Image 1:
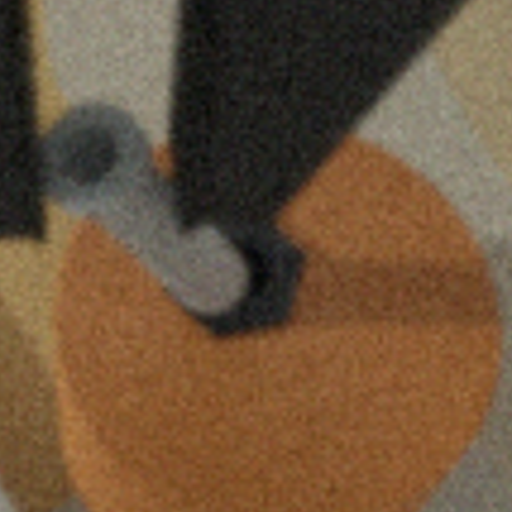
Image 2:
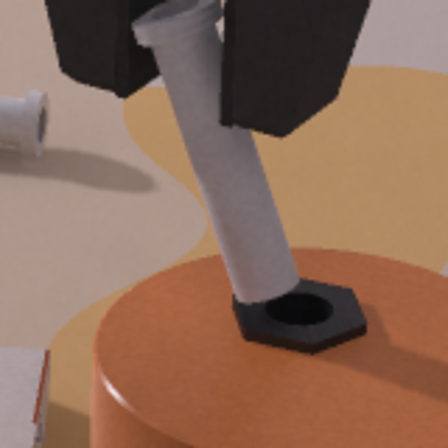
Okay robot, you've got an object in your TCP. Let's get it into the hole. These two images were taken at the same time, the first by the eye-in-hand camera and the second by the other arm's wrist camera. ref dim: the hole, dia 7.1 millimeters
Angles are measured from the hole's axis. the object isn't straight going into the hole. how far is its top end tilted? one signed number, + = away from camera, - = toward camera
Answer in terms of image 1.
-8°

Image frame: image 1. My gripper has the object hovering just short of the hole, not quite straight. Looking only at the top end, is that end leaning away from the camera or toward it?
Toward the camera.

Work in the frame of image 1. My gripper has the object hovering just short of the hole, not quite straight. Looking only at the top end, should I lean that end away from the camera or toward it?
Away from the camera.

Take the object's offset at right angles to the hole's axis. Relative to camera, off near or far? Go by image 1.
Near

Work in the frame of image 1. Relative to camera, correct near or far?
Far

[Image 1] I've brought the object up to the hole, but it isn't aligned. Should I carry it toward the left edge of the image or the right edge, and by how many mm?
The right edge, 2 mm

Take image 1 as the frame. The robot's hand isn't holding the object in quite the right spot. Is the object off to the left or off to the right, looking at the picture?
It's off to the left.

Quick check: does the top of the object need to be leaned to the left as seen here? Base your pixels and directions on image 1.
No.

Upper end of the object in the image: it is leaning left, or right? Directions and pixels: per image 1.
left
